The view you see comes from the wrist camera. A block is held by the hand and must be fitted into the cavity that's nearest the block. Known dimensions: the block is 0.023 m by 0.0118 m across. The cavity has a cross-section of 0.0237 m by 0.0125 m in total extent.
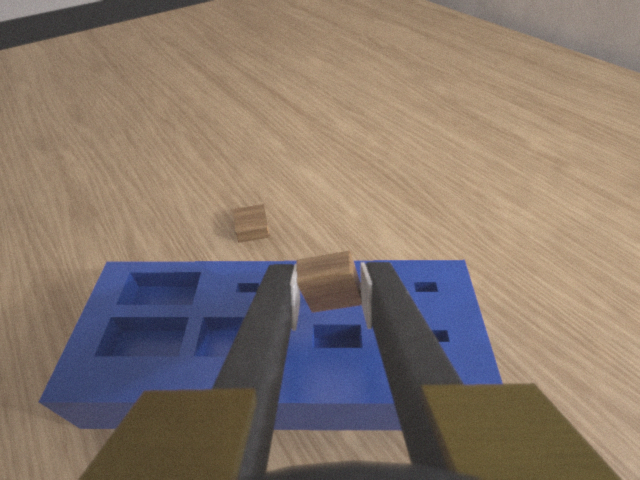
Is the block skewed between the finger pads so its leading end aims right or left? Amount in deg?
right, 14°
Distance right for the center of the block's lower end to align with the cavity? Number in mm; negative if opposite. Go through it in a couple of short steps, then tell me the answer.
Leading end at (336, 298), cavity at (337, 335)
Gap along the axis ≈ 22.6 mm
Pushed straight in, it lands at (336, 323)
Its miss has a component of 1.0 px left
Scale that way ≈ 2.04 px/mm
Offset = 1.0 / 2.04 = 0.5 mm
Final answer: 0.5
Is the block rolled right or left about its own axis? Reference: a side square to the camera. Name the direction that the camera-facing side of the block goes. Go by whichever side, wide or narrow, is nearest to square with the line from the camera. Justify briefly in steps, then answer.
Across its leading end, its midline runs from (313, 302) to (360, 294)
Square to the camera, that would run from (314, 307) to (358, 289)
So it's rolled about 17° left
Final answer: left
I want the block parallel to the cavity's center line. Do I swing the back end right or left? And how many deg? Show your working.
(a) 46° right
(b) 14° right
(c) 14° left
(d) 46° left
Leading end at (336, 298)
20 mm back along its center line: (325, 272)
If it were straight, that would be at (337, 271)
The difference has a component of 11.3 px left
At about 2.41 px/mm, that's 11.3 / 2.41 = 4.7 mm
Its back end leans asin(4.7 / 20) = 14° that way, so its leading end points right
Final answer: b
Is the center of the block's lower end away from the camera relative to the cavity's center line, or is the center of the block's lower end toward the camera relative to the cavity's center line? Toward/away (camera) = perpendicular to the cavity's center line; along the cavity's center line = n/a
away
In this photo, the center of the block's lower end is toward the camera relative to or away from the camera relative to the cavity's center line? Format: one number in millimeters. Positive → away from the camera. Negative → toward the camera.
6.5
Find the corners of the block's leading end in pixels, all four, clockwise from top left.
(313, 292), (359, 285), (361, 304), (313, 312)
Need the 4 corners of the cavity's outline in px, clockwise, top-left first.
(313, 324), (361, 324), (362, 347), (312, 347)
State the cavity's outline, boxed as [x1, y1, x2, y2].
[312, 324, 362, 347]
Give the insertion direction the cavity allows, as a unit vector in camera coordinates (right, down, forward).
[0.02, 0.67, 0.74]
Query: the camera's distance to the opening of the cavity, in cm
19.3 cm
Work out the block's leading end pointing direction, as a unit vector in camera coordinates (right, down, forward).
[0.26, 0.64, 0.72]
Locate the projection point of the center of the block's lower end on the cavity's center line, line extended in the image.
(337, 311)
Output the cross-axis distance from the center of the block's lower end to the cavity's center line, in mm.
6.5 mm
